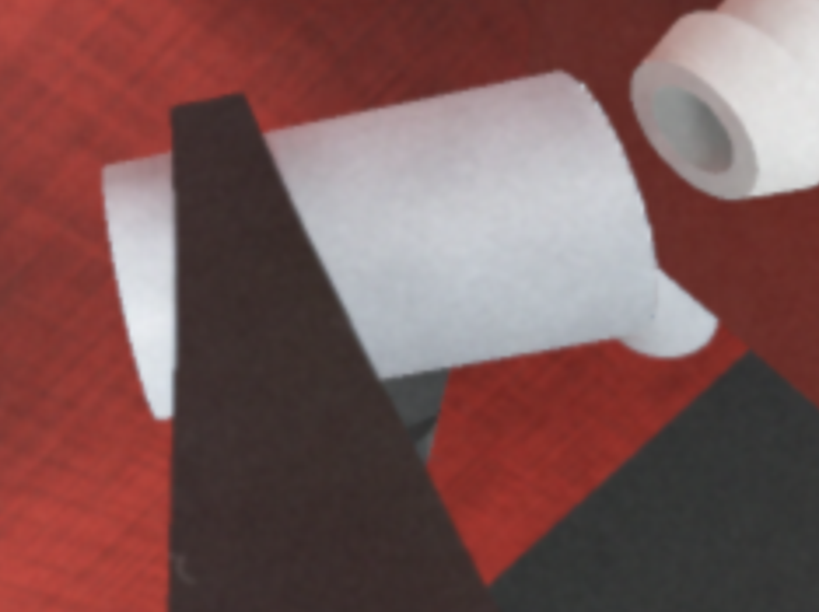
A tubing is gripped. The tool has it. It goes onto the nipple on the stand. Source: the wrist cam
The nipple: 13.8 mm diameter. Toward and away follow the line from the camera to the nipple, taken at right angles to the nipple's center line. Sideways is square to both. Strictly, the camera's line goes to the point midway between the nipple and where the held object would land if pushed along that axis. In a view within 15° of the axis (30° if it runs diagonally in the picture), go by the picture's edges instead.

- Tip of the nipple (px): (691, 129)
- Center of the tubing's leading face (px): (598, 198)
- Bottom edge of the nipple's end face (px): (744, 196)
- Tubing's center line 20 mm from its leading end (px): (315, 253)
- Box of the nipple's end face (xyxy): [631, 60, 758, 198]
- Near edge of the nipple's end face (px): (731, 106)
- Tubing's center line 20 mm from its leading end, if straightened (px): (359, 331)
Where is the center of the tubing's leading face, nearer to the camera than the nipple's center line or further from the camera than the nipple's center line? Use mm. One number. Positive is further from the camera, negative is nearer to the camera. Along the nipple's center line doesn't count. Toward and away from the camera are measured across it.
1.9
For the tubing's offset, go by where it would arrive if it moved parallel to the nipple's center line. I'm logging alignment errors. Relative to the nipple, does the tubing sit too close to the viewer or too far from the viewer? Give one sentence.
It sits too far from the viewer.
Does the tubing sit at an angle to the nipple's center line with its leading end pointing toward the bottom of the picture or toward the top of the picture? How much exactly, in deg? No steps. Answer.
18 deg down
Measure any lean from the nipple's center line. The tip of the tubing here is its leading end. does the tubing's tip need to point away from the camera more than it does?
yes
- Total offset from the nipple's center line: 2.2 mm
